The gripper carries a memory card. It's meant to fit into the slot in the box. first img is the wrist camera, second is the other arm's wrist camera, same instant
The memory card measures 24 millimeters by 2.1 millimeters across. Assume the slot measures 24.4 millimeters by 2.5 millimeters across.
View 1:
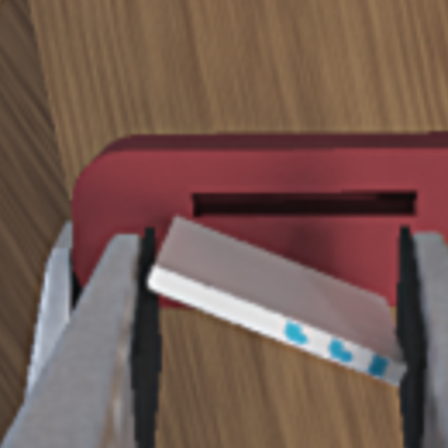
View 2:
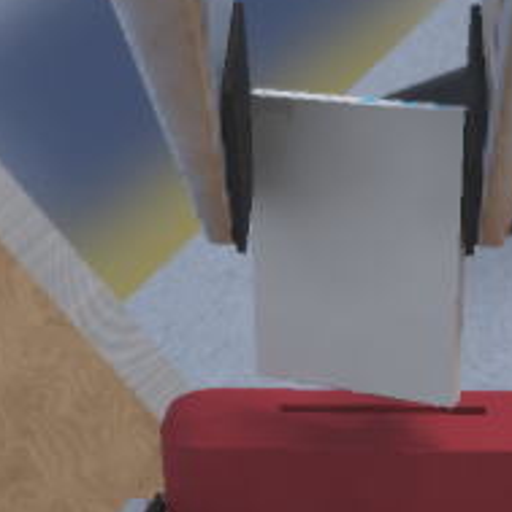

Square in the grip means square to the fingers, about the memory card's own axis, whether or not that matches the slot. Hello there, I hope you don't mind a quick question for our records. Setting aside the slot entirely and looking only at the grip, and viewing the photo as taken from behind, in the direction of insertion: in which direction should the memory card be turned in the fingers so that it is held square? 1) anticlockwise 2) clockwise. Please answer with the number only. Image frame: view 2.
1
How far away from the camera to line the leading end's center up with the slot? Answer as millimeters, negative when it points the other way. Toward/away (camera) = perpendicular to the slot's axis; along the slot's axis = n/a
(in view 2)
6
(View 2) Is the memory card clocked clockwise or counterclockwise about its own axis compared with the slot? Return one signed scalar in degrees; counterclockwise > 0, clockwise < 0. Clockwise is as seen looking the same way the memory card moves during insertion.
-22
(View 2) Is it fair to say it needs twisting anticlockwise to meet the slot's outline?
Yes
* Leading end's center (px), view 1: (277, 265)
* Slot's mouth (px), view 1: (304, 204)
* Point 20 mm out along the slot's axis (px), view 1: (307, 231)
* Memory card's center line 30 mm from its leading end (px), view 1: (277, 322)
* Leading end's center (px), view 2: (355, 388)
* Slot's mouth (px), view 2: (382, 408)
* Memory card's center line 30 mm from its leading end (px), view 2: (356, 119)
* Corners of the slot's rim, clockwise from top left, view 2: (279, 403), (484, 405), (486, 414), (278, 411)
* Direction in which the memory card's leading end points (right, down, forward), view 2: [-0.01, 0.90, 0.44]
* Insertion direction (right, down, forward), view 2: [-0.01, 0.90, 0.44]
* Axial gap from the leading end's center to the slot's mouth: 5 mm
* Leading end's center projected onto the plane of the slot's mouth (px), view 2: (355, 428)
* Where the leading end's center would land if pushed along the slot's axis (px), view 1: (277, 258)
